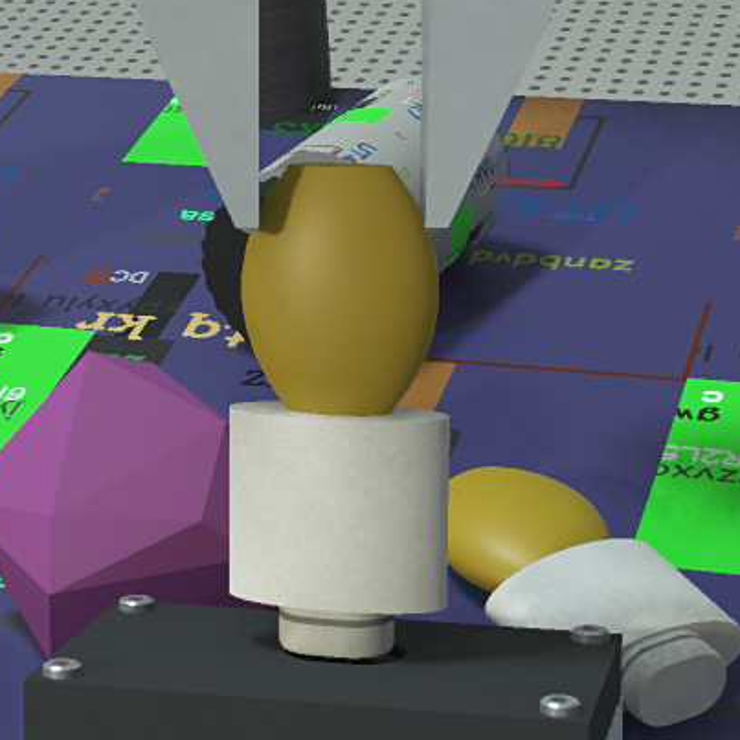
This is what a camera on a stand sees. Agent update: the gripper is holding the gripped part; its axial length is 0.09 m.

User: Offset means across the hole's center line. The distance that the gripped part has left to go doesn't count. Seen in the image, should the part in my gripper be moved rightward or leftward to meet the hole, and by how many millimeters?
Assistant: Rightward, 1.7 mm
